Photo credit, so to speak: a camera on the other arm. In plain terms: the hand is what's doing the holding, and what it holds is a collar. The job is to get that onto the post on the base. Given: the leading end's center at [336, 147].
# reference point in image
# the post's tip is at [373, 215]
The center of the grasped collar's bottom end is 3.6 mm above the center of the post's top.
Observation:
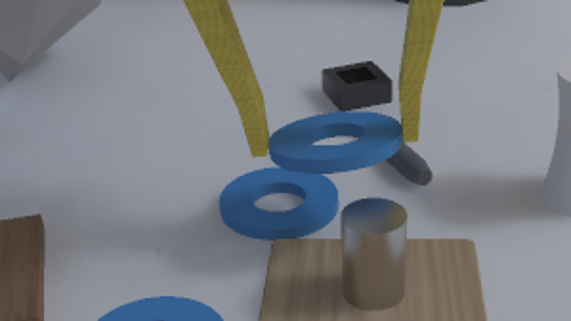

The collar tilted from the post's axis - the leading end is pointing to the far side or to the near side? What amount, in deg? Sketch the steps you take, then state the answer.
If it were straight, the collar would be seen about 62° from end-on
It's seen about 69° from end-on
Its back end leans 69 - 62 = 7° to the far side, so its leading end points to the near side
=> near side, 7°
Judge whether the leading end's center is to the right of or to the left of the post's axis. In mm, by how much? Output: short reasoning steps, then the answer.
Leading end at [336, 147], post at [373, 215]
Gap along the axis ≈ 3.6 mm
Pushed straight on, it lands at [336, 157]
Its miss has a component of 36.6 px left
Scale that way ≈ 3.14 px/mm
Offset = 36.6 / 3.14 = 11.7 mm
=> left, 11.7 mm
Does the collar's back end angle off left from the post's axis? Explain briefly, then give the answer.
Leading end at [336, 147]
10 mm back along its center line: [332, 119]
If it were straight, that would be at [335, 120]
The difference has a component of 2.7 px left
At about 3.05 px/mm, that's 2.7 / 3.05 = 0.9 mm
Its back end leans asin(0.9 / 10) = 5° that way, so its leading end points right
=> yes
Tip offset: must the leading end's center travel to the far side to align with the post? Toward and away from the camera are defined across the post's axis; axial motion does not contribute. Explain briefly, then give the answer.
Leading end at [336, 147], post at [373, 215]
Gap along the axis ≈ 3.6 mm
Pushed straight on, it lands at [336, 157]
Its miss has a component of 58.6 px to the far side
Scale that way ≈ 1.62 px/mm
Offset = 58.6 / 1.62 = 36.2 mm
=> no
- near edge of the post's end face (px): [374, 234]
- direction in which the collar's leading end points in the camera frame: [0.12, 0.87, 0.48]
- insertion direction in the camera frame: [0.04, 0.80, 0.59]
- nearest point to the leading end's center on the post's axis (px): [373, 205]
